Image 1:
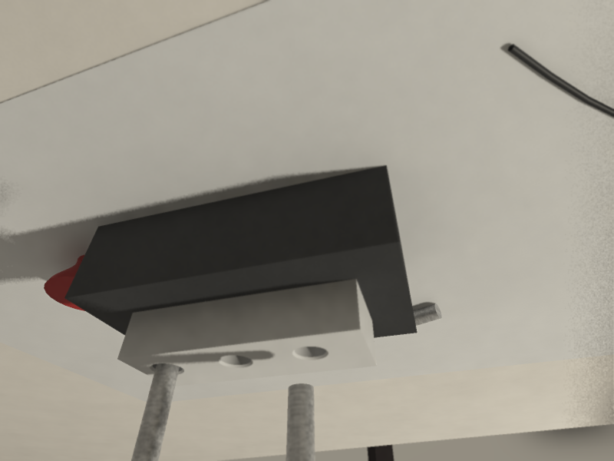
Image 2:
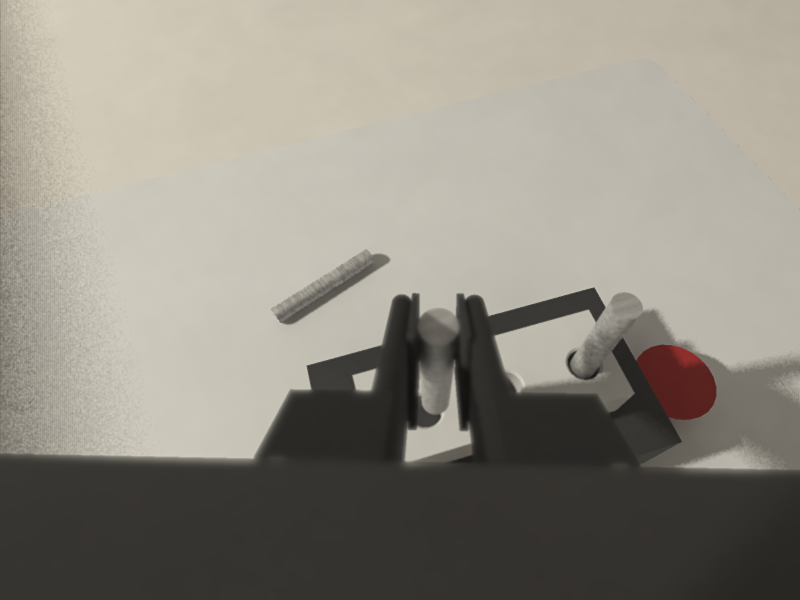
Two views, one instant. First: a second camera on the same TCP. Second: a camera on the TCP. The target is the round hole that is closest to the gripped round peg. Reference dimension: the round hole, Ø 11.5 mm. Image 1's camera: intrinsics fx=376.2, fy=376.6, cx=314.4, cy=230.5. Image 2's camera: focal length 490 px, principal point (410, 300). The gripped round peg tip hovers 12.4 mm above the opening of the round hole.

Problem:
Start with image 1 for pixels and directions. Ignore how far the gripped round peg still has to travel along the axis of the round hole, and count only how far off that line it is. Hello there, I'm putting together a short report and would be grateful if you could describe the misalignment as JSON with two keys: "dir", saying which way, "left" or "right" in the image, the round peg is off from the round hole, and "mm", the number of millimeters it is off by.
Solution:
{"dir": "left", "mm": 3.1}
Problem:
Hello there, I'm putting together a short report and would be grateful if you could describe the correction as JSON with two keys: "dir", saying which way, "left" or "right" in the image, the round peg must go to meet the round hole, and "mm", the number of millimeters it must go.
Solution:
{"dir": "right", "mm": 3.1}
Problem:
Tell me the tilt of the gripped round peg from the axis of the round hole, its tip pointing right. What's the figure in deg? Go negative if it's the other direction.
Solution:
-1
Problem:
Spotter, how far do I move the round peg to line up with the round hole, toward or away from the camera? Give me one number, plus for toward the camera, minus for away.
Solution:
-0.9 mm
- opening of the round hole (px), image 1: (310, 353)
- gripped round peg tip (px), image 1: (301, 388)
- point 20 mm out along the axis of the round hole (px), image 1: (310, 413)
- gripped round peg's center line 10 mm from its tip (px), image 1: (300, 420)
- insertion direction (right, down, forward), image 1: [0.00, -0.77, 0.63]
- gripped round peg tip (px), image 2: (435, 400)
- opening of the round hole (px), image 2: (425, 410)
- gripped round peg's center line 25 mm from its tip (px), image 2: (436, 375)
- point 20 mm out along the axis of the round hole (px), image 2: (425, 390)
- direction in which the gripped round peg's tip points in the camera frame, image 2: [0.03, 0.46, 0.89]
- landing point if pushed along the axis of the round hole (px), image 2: (434, 412)
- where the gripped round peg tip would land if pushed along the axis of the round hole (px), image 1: (301, 352)
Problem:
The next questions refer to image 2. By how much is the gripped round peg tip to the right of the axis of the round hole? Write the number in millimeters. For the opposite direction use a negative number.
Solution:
3.1
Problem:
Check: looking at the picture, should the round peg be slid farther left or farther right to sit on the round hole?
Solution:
Farther left
